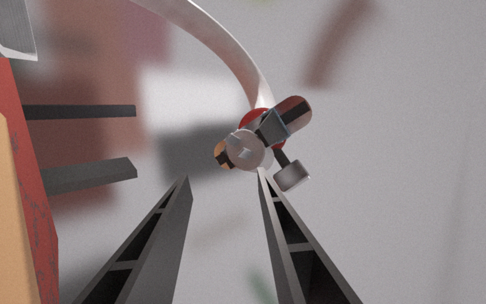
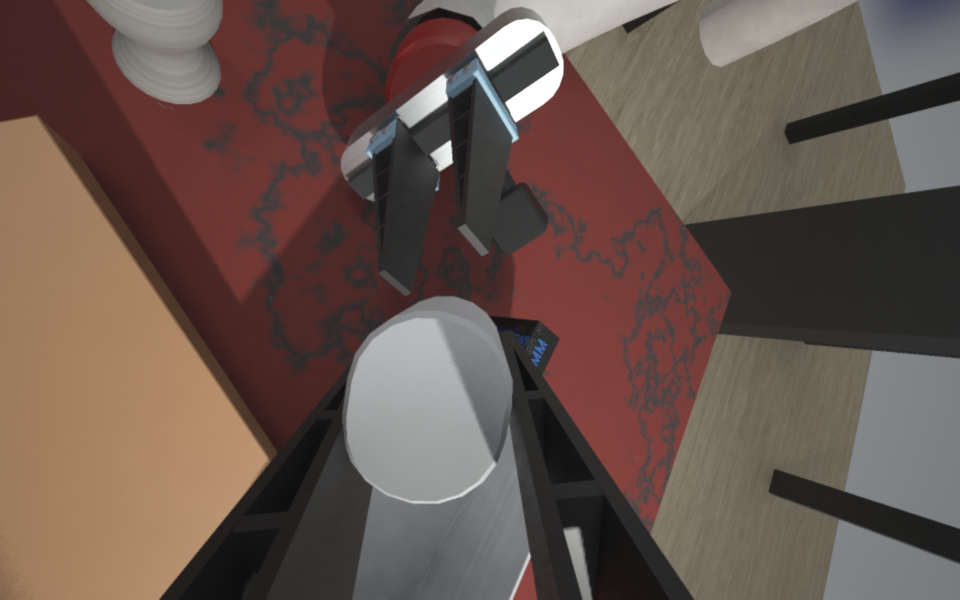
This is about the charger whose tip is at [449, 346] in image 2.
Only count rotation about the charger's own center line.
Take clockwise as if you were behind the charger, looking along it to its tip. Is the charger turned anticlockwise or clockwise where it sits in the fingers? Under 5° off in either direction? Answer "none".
Clockwise

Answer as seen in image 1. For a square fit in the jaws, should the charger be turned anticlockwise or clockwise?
Clockwise

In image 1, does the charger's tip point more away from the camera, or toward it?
Toward
